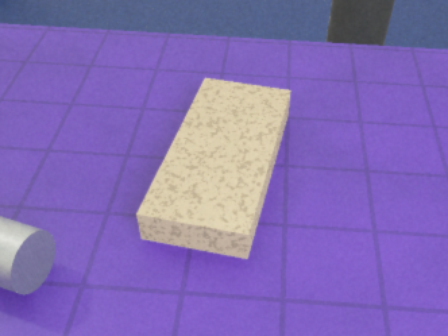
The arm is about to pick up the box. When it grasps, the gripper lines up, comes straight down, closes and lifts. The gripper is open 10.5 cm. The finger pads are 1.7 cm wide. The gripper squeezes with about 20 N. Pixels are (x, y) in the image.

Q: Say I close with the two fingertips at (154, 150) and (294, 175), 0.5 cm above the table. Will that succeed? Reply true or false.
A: true
